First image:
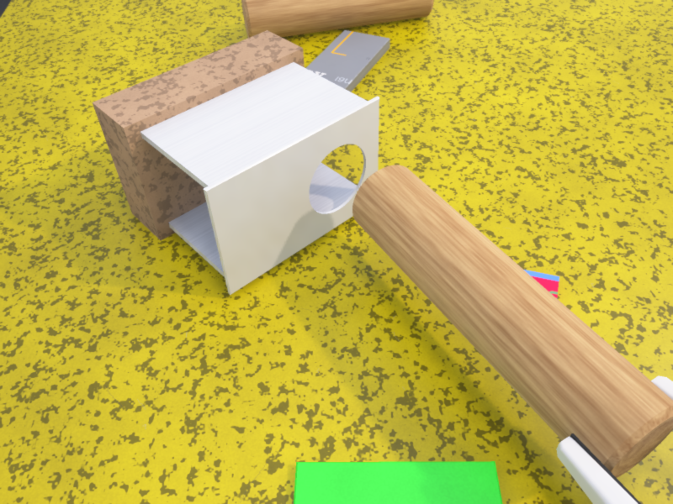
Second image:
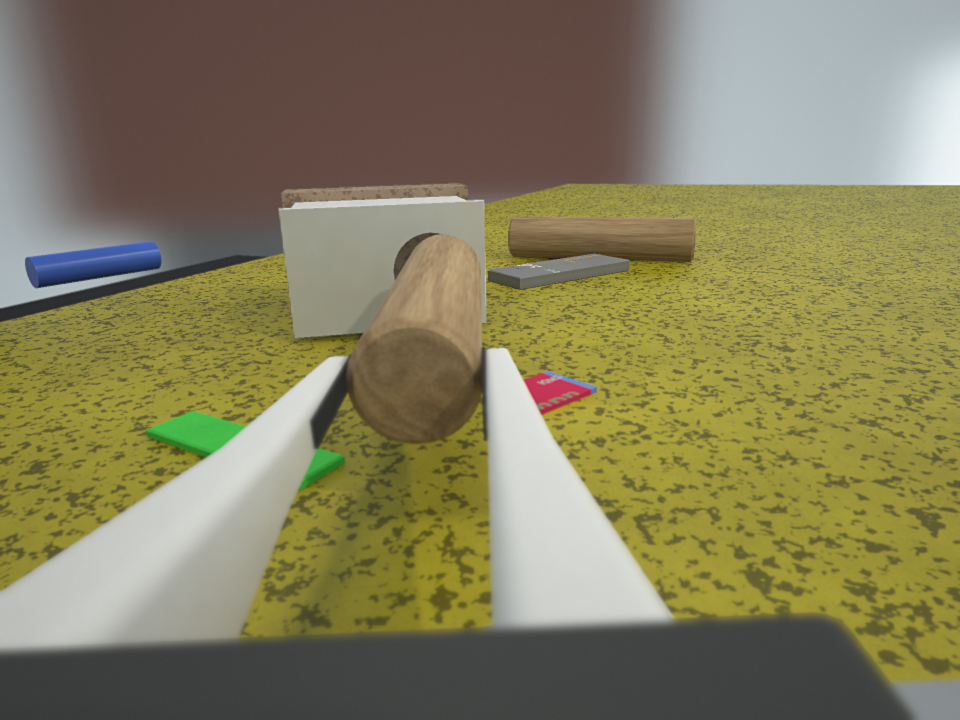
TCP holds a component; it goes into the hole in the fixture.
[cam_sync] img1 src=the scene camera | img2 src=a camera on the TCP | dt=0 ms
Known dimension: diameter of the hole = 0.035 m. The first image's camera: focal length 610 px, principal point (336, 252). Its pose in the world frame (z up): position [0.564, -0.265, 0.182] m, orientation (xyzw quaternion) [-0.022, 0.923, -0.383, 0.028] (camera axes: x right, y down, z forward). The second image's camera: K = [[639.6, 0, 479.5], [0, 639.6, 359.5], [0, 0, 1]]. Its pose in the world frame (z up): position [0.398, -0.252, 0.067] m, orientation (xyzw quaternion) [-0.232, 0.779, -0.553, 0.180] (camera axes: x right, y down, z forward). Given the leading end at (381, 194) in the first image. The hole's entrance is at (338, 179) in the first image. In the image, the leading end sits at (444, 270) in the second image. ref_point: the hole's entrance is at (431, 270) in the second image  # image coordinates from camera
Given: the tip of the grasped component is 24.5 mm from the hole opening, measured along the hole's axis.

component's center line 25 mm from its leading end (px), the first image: (415, 227)
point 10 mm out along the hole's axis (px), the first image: (353, 189)
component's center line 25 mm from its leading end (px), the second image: (441, 282)
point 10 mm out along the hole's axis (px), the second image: (434, 274)
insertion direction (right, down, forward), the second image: [-0.21, -0.31, 0.93]
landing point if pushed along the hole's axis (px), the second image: (436, 261)
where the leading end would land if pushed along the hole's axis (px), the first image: (342, 169)
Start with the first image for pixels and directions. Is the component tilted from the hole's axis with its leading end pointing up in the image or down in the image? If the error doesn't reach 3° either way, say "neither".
up
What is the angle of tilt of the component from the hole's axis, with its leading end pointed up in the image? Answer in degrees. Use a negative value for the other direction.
+9
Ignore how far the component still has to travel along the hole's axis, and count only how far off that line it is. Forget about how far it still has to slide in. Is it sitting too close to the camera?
Yes
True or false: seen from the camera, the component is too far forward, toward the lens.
True
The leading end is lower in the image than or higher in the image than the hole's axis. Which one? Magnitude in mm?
4.6 mm higher
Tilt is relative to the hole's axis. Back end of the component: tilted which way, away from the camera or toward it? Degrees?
Toward the camera, 8°
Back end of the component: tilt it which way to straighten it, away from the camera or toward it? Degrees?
Away from the camera, 8°
